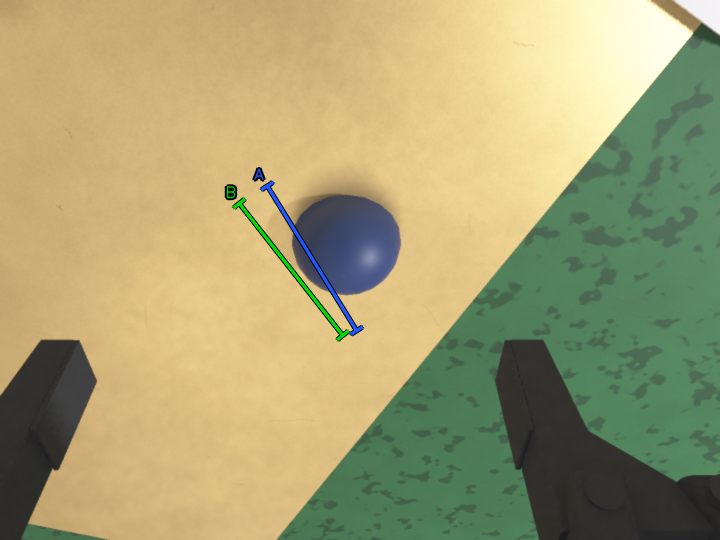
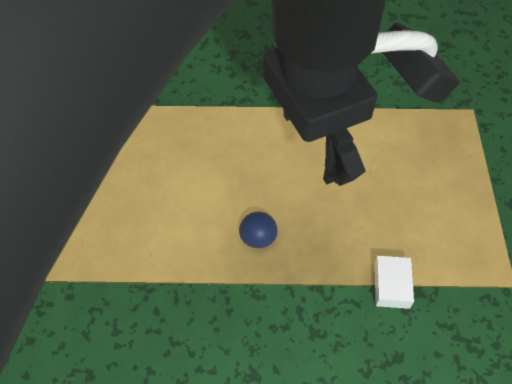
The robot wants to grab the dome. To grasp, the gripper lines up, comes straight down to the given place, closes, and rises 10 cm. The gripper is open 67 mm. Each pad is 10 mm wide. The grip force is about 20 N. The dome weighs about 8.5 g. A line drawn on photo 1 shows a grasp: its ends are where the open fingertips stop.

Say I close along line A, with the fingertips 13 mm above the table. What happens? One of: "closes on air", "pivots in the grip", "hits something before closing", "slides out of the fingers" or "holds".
slides out of the fingers
